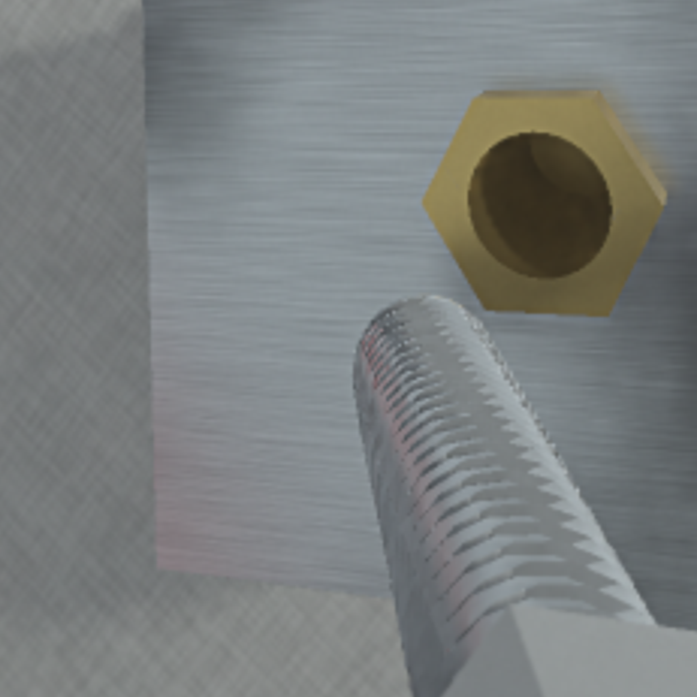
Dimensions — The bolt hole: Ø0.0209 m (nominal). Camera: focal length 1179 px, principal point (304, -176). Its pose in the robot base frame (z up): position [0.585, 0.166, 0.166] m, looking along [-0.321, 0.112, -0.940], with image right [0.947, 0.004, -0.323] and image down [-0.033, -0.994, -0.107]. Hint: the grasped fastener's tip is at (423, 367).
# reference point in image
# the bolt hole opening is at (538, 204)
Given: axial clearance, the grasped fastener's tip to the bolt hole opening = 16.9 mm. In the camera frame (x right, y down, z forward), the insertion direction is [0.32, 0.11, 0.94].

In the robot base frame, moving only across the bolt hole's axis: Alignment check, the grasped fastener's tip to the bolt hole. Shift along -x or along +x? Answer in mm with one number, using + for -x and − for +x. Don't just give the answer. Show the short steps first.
Move right ≈ 13.5 mm, along [1.00, 0.00, 0.00]
Move toward the bottom of the picture ≈ -18.9 mm, along [0.00, -1.00, 0.00]
x: 13.5 × 1.0 + -18.9 × 0.0 = 13.5 mm
Answer: -13.5

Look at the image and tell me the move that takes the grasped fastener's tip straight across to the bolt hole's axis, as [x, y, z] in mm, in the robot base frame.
[13.4, 19.0, 0.0]

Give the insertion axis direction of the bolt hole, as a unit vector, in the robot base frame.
[0.00, 0.00, -1.00]

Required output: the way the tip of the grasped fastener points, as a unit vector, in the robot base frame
[-0.35, 0.00, -0.94]

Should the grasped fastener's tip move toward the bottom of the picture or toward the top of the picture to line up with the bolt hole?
Up

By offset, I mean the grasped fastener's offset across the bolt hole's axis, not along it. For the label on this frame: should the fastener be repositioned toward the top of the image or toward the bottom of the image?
Top
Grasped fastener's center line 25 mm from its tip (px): (451, 442)
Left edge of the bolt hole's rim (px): (468, 200)
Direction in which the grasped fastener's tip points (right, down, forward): [-0.03, 0.12, 0.99]
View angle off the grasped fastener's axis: 19 deg
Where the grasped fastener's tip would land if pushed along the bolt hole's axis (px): (449, 330)
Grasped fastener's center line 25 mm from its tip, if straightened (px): (374, 437)
